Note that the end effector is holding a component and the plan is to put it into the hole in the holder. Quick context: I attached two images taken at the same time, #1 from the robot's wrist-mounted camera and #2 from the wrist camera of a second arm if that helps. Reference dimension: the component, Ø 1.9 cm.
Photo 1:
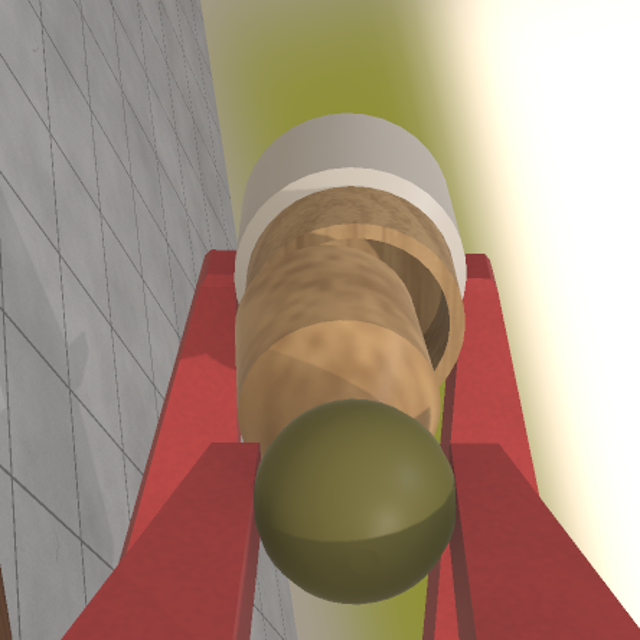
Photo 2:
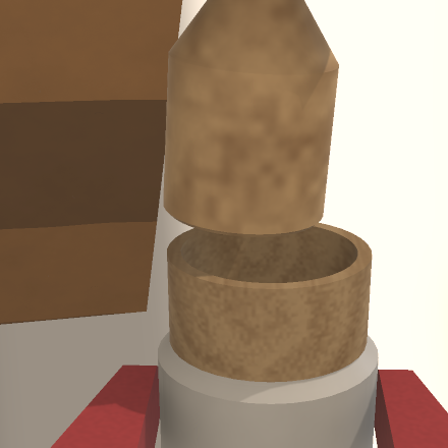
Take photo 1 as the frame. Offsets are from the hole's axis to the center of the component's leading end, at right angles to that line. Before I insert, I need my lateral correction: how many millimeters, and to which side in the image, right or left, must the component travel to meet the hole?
3 mm, right

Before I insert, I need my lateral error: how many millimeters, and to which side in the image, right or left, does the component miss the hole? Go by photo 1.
3 mm, left

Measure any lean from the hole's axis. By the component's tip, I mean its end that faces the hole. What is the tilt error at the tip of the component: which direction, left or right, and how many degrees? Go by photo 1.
Left, 4°

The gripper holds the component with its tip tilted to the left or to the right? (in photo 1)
The tip is tilted to the left.

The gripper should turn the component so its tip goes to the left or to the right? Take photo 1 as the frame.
So the tip goes to the right.

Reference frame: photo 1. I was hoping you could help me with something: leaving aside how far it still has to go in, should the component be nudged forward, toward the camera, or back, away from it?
back

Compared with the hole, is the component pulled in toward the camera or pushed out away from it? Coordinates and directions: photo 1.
Pulled in
